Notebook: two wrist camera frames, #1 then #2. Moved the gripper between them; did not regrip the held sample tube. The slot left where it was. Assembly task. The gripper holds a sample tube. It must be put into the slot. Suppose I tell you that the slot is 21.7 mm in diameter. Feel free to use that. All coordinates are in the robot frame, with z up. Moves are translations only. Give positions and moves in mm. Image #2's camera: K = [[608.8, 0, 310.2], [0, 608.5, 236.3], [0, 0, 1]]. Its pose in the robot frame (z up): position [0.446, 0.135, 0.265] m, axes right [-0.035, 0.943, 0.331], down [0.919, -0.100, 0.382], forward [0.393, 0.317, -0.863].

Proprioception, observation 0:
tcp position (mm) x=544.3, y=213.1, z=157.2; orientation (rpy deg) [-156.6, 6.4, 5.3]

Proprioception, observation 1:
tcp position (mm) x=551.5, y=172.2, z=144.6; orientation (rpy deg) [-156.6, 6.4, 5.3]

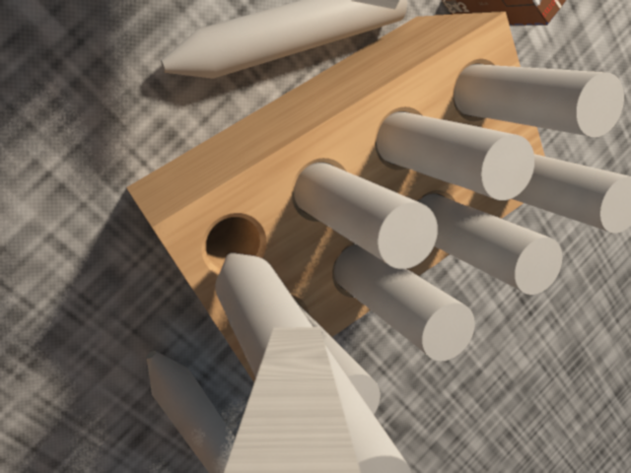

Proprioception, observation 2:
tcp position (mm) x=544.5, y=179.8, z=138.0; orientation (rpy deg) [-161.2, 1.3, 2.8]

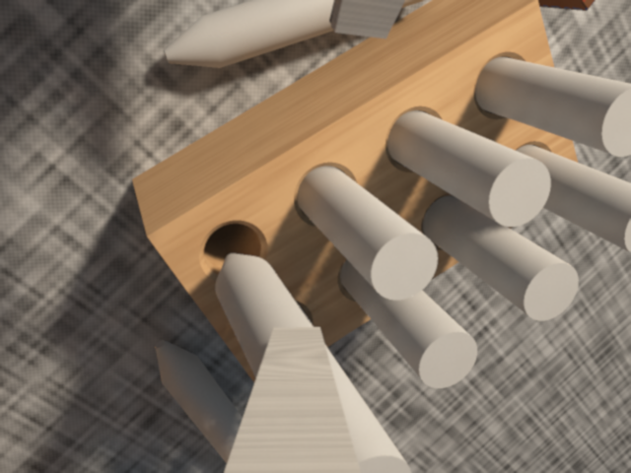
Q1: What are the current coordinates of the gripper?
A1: x=544.5, y=179.8, z=138.0
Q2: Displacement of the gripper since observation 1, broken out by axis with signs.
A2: x=-7.0, y=7.6, z=-6.6
